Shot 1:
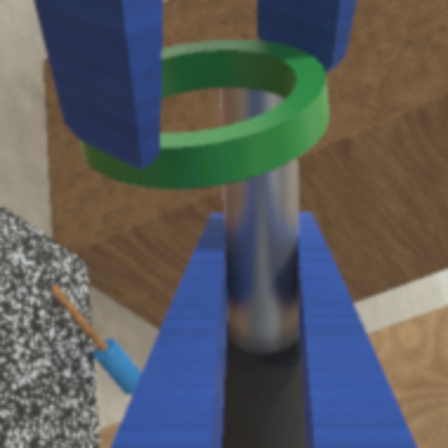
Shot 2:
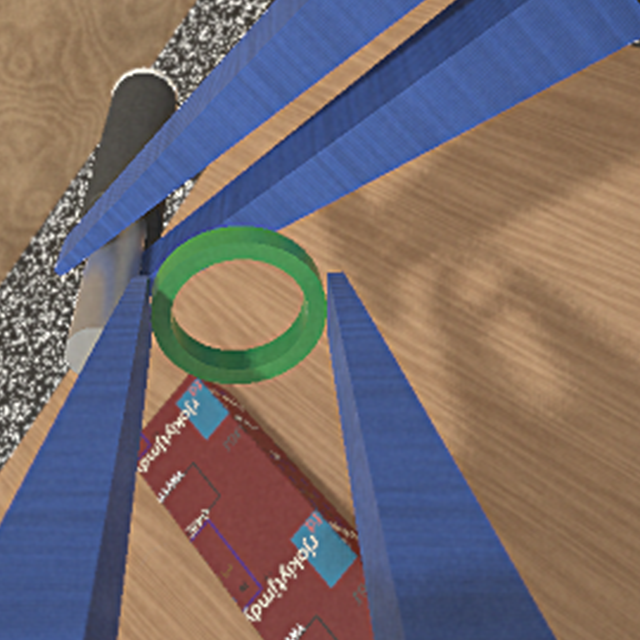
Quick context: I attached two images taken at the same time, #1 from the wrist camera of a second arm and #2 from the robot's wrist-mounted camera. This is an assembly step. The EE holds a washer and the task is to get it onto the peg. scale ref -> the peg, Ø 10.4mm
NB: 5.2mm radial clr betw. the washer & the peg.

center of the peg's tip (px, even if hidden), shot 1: (257, 64)
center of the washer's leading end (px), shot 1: (204, 128)
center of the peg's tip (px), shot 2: (96, 354)
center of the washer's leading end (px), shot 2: (237, 297)
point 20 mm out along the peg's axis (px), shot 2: (80, 434)
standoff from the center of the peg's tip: 3.5 mm
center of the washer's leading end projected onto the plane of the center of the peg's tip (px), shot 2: (237, 285)
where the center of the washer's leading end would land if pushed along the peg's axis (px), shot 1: (206, 157)

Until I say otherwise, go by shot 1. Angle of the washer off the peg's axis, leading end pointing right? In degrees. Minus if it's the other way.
5

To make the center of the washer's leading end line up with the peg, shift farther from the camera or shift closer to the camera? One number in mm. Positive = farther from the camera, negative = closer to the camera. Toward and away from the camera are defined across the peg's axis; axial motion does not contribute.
25.8

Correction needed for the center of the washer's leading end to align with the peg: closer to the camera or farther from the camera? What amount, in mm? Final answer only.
farther, 25.8 mm
